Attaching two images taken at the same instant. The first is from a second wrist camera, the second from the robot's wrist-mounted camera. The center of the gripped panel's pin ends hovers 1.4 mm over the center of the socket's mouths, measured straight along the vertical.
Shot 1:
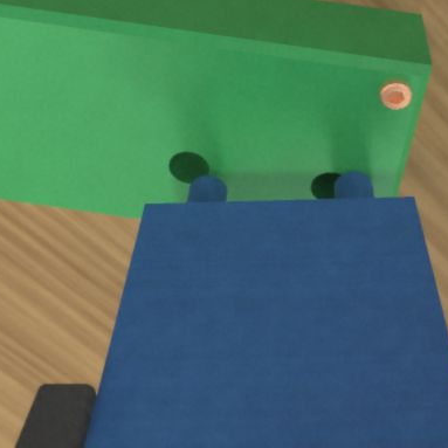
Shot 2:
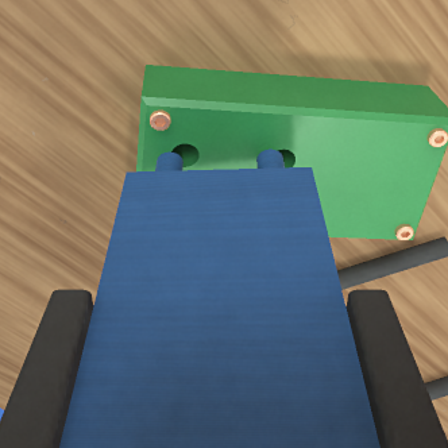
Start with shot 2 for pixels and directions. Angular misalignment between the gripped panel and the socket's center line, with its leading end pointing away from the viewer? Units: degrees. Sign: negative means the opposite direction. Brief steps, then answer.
Leading end at (219, 159)
50 mm back along its center line: (219, 336)
If it were straight, that would be at (239, 328)
The difference has a component of 6.5 px away from the viewer
At about 3.6 px/mm, that's 6.5 / 3.6 = 1.8 mm
Its back end leans asin(1.8 / 50) = 2° that way, so its leading end points toward the viewer
=> -2
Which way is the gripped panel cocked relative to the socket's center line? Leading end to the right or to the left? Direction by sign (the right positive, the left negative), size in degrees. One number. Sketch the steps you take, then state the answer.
Leading end at (219, 159)
50 mm back along its center line: (219, 336)
If it were straight, that would be at (239, 328)
The difference has a component of 20.7 px to the left
At about 5.39 px/mm, that's 20.7 / 5.39 = 3.8 mm
Its back end leans asin(3.8 / 50) = 4° that way, so its leading end points to the right
=> 4
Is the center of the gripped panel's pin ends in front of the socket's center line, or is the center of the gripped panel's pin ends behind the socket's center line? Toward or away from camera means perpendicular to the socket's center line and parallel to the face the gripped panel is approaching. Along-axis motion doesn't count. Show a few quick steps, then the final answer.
Shot 2: leading end at (219, 159), socket at (234, 158)
Shot 1: leading end at (280, 186), socket at (260, 178)
Let g be the gap along the axis, d the offset away from shot 2's camera, and s the offset to the right in shot 2
s ≈ -4.0 mm
In shot 2 it looks -0.2 mm out along the axis: 0.61 g + 0.79 d + 0.02 s = -0.2
In shot 1 it looks 1.1 mm out along the axis: 0.66 g - 0.73 d + 0.18 s = 1.1
Solving: g = 1.4 mm, d = -1.2 mm
=> in front
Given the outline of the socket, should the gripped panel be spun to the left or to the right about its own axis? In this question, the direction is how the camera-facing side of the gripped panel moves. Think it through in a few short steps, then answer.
Across its leading end, its midline runs from (157, 161) to (282, 158)
Matched to the socket, that would run from (157, 153) to (281, 165)
So it's rolled about 9° to the left
=> right
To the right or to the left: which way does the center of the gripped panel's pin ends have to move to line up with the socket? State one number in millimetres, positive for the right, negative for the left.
4.0
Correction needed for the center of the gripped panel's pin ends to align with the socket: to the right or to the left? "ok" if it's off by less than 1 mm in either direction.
right
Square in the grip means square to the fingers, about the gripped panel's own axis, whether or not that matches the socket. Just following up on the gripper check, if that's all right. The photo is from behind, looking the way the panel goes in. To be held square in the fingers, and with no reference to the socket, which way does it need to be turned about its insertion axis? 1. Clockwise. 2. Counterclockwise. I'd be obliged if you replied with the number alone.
1
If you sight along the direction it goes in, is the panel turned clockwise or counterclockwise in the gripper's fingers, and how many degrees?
Counterclockwise, 2 degrees
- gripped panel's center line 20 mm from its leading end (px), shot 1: (280, 265)
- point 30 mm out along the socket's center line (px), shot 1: (241, 307)
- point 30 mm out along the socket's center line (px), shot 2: (247, 240)
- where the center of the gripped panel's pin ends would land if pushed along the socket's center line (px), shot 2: (219, 156)
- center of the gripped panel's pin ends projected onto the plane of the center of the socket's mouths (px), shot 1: (281, 182)
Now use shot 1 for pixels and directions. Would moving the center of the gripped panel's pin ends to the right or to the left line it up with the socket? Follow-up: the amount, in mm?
left, 4.1 mm
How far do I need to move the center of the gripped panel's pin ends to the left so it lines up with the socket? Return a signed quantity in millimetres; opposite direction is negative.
4.1
